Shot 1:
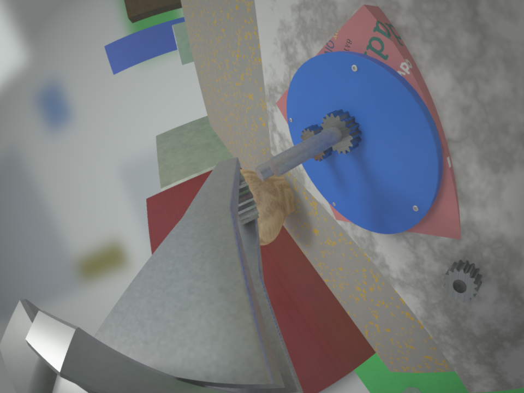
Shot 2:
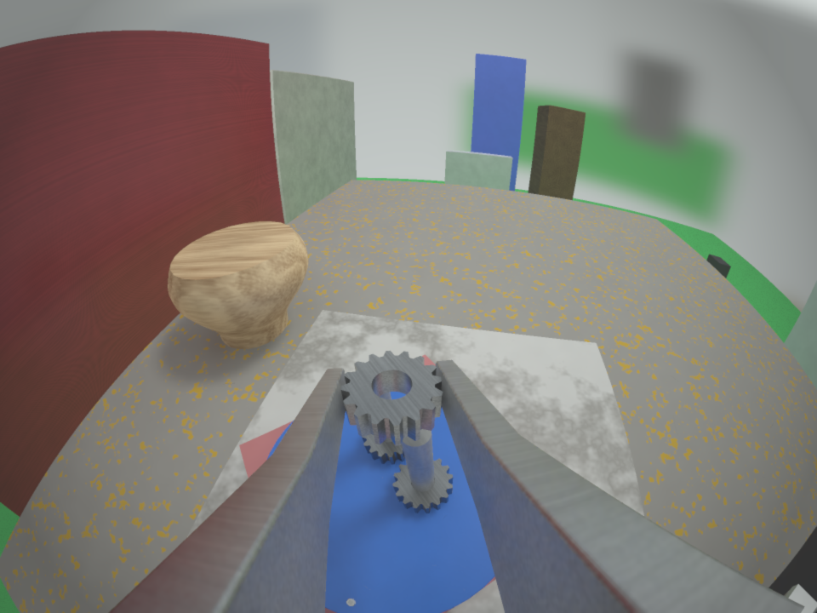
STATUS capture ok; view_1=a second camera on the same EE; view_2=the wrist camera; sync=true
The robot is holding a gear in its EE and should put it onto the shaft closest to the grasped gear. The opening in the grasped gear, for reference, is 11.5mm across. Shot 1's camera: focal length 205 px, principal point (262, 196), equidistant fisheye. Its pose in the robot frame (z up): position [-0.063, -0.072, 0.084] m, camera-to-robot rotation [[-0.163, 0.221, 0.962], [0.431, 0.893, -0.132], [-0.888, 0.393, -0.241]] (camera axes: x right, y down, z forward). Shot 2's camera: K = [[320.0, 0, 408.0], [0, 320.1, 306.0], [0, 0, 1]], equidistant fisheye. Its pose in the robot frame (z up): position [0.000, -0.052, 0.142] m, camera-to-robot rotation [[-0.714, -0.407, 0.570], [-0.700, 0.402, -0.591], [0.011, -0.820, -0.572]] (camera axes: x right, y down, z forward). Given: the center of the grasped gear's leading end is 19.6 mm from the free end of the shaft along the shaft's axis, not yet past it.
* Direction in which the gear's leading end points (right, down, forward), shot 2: [0.02, 0.84, 0.55]

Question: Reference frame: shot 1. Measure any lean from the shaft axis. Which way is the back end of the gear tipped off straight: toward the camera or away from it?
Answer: The back end is tipped away from the camera.
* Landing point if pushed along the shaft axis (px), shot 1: (277, 176)
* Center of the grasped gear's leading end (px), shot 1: (247, 193)
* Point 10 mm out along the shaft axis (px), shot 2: (413, 418)
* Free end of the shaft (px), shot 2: (415, 432)

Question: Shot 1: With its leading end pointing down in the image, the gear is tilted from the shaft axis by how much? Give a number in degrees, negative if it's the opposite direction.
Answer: 6
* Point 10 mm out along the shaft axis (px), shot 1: (258, 176)

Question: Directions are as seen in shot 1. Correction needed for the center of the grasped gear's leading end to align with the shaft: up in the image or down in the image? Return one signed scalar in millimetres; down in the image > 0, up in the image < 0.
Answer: -4.9

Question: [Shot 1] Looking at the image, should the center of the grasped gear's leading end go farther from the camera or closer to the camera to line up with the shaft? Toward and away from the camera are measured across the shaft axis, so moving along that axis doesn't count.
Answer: Closer

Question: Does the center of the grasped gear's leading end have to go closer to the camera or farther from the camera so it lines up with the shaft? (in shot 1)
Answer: Closer
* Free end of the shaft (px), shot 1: (273, 167)
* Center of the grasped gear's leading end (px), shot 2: (393, 405)
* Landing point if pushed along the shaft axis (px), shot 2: (400, 435)
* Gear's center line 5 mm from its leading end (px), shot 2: (392, 394)
